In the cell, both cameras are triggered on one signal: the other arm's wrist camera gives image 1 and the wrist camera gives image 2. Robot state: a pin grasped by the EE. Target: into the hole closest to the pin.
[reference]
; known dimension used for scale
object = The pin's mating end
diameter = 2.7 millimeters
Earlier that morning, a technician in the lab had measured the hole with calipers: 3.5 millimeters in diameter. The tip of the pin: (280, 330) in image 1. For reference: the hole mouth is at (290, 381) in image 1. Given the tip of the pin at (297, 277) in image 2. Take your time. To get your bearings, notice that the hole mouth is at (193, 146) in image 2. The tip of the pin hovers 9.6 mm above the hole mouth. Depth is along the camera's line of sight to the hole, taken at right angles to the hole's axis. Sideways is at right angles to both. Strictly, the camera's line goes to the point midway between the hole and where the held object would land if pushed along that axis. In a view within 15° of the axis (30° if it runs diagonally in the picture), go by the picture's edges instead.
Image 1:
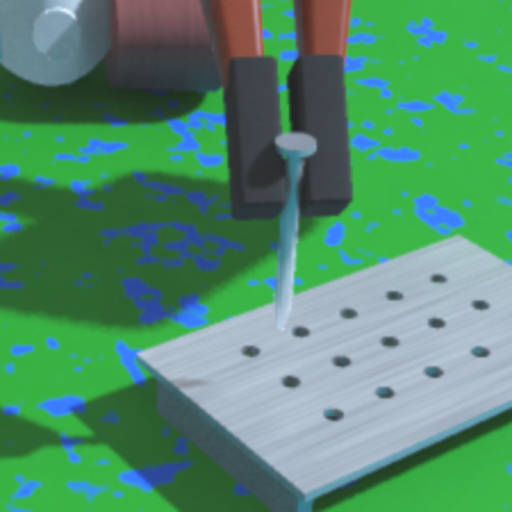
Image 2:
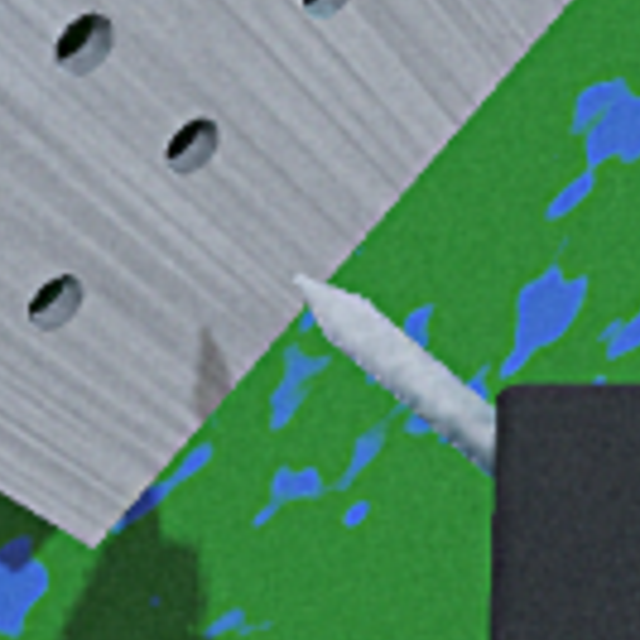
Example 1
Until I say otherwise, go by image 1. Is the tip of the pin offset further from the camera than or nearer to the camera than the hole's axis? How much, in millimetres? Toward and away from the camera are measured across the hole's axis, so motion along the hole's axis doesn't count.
further, 0.2 mm
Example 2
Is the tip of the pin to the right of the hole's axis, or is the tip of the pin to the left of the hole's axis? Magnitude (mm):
left, 2.4 mm
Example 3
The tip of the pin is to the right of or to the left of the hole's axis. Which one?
left
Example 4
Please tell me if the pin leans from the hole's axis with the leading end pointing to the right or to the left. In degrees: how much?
0 degrees
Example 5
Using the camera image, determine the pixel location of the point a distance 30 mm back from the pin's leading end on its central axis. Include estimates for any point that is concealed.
(294, 154)
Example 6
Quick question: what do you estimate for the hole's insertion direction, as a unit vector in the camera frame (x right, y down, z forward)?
[-0.02, 0.74, 0.67]
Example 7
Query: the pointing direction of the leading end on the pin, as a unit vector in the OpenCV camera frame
[-0.02, 0.74, 0.67]
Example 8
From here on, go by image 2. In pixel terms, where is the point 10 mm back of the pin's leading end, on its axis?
(420, 382)
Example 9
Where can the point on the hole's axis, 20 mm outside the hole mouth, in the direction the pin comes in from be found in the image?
(435, 348)
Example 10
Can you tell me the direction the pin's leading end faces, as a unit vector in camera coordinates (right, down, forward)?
[-0.66, -0.56, 0.49]
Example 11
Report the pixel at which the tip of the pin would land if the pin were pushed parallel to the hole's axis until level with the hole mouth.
(187, 184)
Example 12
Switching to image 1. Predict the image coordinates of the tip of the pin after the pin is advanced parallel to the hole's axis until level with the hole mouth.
(276, 380)
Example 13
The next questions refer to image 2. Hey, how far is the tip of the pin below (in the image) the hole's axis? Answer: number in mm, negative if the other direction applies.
1.7
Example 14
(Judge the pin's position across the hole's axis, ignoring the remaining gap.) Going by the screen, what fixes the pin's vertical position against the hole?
Bring it higher
